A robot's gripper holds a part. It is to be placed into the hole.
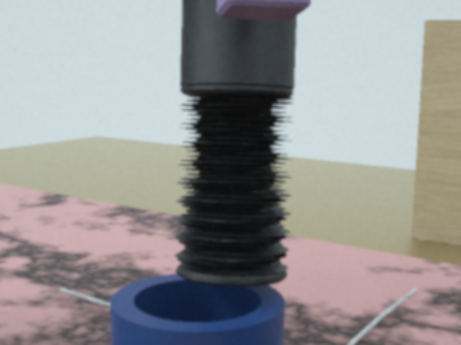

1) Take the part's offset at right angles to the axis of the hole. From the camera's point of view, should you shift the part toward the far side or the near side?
The near side
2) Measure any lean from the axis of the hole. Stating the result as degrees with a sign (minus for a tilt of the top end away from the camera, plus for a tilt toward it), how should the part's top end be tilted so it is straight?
+7°
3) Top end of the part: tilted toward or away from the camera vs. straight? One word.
away
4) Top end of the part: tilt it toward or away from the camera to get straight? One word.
toward
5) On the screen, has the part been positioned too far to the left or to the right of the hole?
It has been positioned too far to the right.
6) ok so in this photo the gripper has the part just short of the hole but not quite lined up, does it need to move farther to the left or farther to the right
farther to the left
